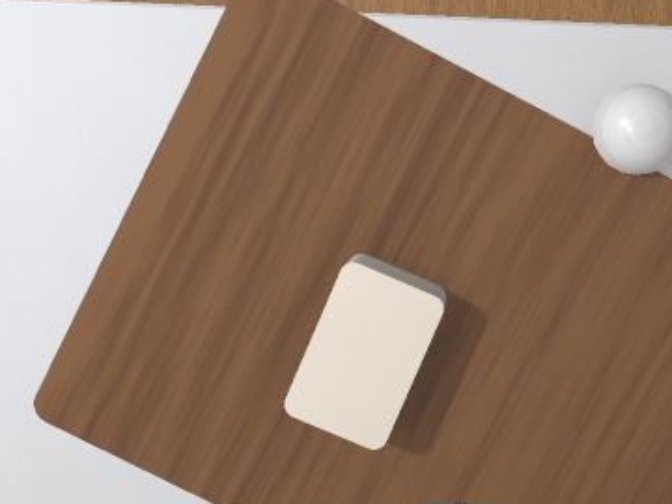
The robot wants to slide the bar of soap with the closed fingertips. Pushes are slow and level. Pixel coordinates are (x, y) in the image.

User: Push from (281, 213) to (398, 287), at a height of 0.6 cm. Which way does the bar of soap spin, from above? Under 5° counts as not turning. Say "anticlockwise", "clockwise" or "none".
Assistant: clockwise
